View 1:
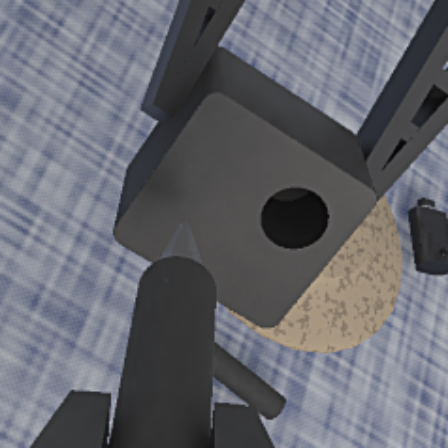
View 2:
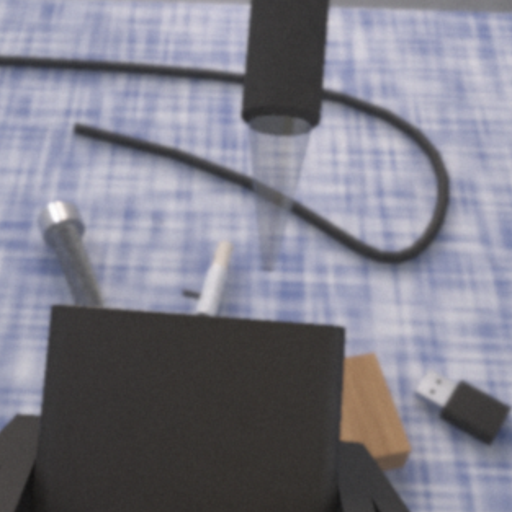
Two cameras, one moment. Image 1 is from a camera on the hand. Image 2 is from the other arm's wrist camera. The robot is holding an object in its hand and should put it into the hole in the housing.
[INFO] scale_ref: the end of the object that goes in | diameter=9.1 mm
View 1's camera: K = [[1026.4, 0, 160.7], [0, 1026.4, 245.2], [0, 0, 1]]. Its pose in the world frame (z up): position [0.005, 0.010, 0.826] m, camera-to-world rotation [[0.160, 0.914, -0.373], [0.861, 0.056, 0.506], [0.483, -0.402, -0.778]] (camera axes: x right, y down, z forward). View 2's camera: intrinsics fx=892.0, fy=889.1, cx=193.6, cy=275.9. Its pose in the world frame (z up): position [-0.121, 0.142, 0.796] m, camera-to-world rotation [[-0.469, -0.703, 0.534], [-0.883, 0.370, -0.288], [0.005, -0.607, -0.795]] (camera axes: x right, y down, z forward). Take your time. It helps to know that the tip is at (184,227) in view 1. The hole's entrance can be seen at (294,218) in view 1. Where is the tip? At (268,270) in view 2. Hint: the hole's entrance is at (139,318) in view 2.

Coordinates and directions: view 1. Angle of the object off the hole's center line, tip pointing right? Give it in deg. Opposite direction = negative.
1.0

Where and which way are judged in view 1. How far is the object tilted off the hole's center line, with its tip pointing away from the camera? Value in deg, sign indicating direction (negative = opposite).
0.3

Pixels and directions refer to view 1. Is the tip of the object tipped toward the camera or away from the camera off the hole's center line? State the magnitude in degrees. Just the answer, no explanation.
Away, 0.3°

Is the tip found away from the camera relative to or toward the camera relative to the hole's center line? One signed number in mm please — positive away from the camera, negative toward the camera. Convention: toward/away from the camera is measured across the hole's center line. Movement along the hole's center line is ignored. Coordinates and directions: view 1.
-3.4

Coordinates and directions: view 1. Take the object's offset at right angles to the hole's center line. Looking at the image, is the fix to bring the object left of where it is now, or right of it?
The fix is to bring it right.

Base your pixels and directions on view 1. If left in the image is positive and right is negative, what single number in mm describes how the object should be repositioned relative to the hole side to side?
-18.4 mm

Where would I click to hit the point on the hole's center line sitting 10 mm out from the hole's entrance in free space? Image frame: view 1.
(298,244)

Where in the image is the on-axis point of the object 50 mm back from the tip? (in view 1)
(164,405)

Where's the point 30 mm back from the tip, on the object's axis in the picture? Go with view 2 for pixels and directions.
(284,63)

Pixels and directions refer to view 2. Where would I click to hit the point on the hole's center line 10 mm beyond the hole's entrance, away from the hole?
(145,241)

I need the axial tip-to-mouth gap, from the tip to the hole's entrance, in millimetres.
8.7 mm

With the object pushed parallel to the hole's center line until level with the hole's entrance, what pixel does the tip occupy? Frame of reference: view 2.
(263,332)

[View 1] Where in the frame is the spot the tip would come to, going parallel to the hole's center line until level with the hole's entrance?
(186,205)
